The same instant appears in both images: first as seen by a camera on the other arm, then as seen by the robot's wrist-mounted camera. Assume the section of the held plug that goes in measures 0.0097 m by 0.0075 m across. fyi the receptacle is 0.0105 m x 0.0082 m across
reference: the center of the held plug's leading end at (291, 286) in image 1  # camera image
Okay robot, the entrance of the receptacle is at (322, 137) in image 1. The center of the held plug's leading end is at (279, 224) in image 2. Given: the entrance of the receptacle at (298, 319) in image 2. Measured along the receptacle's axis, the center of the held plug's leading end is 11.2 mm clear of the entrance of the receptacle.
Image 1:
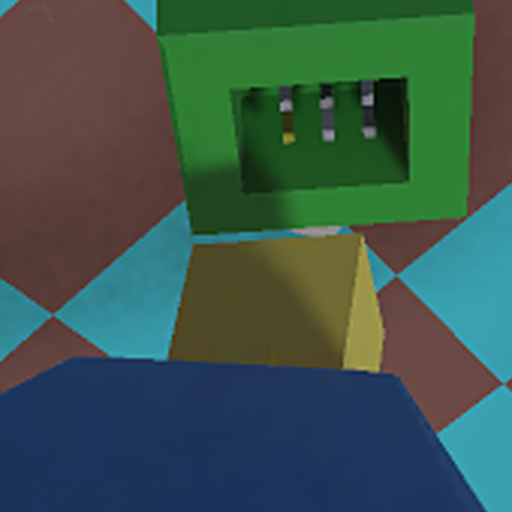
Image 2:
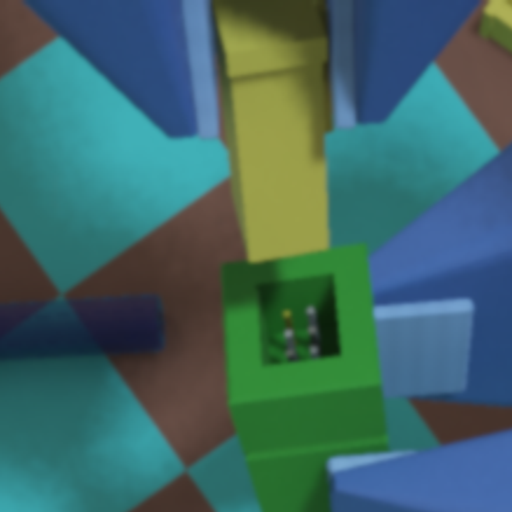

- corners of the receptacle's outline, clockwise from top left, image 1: (229, 89), (408, 76), (409, 182), (243, 193)
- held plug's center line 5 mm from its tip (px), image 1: (279, 349)
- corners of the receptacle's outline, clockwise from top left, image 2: (256, 284), (333, 273), (341, 356), (261, 366)
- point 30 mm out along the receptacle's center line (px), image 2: (251, 79)
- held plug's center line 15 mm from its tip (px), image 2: (268, 76)
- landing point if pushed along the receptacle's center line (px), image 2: (294, 301)
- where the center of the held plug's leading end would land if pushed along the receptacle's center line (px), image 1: (285, 142)
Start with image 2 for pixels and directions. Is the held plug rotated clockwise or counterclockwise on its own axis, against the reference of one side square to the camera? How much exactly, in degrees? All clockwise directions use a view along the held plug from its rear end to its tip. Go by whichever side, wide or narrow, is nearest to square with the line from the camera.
8° counterclockwise
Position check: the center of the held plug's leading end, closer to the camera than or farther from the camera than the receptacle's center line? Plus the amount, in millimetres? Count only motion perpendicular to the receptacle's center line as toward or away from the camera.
2.3 mm farther
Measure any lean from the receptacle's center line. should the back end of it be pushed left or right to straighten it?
left
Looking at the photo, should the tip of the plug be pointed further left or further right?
It should be pointed further right.
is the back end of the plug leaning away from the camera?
yes
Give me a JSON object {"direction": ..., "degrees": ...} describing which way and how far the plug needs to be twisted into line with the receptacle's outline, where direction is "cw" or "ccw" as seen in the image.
{"direction": "cw", "degrees": 8}
